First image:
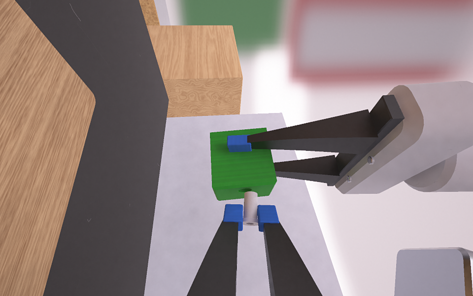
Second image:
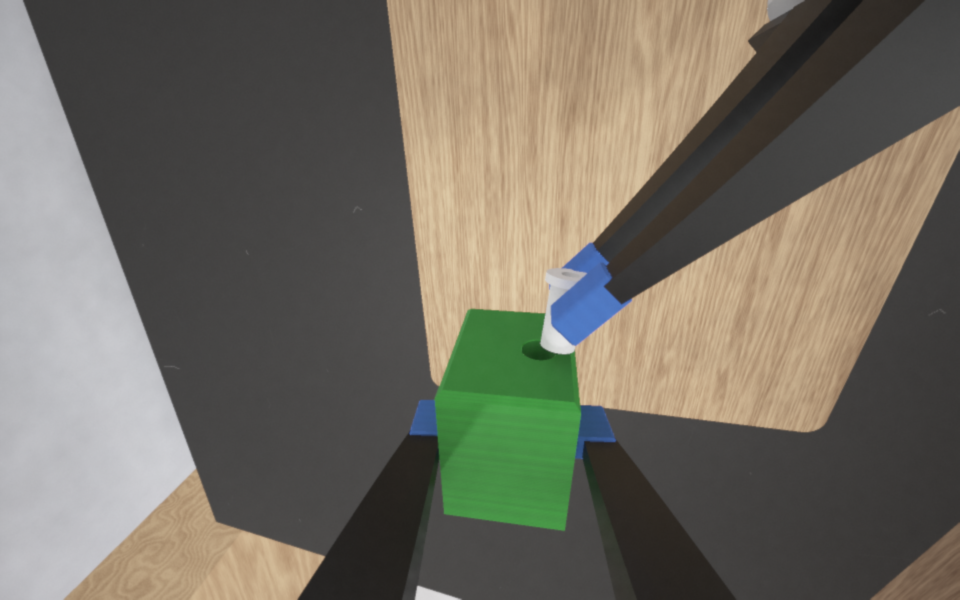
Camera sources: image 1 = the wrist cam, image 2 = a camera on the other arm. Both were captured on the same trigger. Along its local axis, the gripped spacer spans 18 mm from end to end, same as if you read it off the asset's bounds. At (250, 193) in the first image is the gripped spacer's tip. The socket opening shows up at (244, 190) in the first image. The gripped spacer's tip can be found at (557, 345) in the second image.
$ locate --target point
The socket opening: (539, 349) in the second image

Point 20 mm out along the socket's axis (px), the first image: (248, 222)
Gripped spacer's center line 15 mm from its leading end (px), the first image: (250, 218)
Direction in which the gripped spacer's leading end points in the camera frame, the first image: [0.07, -0.83, 0.55]
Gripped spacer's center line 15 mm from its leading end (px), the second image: (568, 287)
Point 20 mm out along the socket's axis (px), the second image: (544, 278)
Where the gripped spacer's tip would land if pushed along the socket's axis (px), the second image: (556, 358)
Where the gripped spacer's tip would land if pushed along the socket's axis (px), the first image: (250, 188)
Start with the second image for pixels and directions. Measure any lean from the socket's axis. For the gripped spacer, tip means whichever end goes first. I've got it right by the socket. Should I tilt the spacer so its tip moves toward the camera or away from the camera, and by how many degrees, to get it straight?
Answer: Tip away from the camera, 10°
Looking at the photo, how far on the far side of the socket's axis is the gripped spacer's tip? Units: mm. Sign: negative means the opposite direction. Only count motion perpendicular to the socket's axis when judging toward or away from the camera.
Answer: -3.1
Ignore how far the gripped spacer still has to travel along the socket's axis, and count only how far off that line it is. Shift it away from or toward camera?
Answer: Away
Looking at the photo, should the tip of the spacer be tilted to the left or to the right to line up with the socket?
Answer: To the right.
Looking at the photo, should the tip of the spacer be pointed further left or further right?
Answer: It should be pointed further right.
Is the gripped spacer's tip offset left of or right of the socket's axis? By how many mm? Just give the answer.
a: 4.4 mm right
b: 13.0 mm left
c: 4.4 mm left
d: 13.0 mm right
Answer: a
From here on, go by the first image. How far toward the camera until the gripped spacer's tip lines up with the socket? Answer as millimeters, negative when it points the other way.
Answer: -4.0
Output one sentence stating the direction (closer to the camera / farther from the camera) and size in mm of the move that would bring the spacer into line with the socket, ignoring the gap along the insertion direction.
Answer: Move it 4.0 mm farther from the camera.
